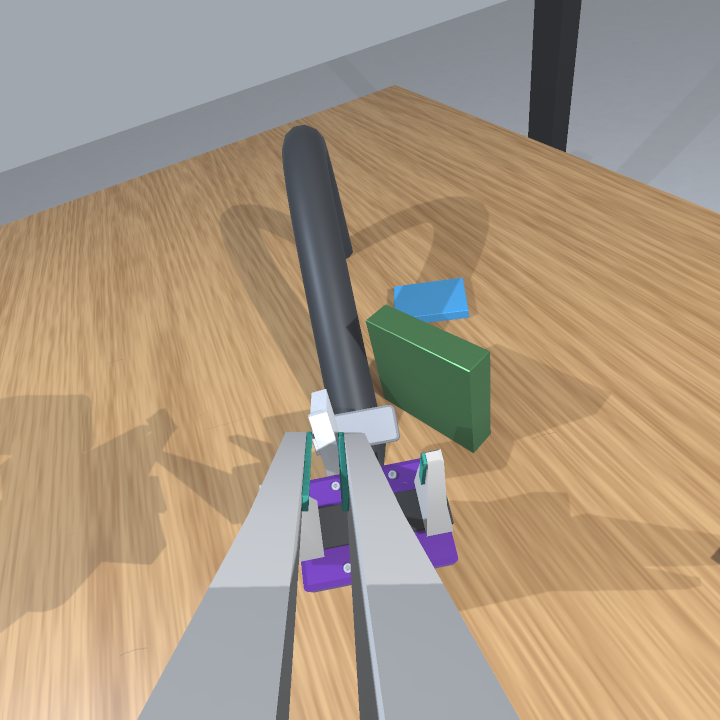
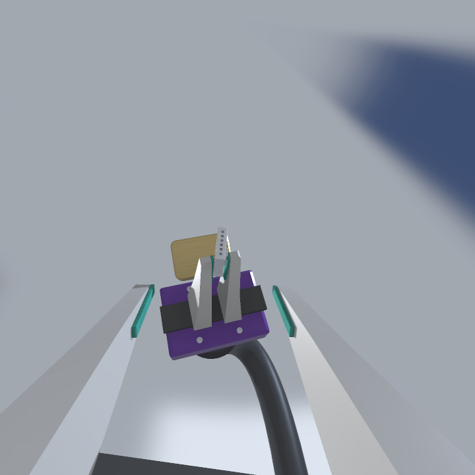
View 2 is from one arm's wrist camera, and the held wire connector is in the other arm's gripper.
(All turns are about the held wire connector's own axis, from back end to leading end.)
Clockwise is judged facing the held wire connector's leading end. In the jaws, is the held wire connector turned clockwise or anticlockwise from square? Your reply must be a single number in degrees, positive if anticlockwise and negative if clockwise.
-18
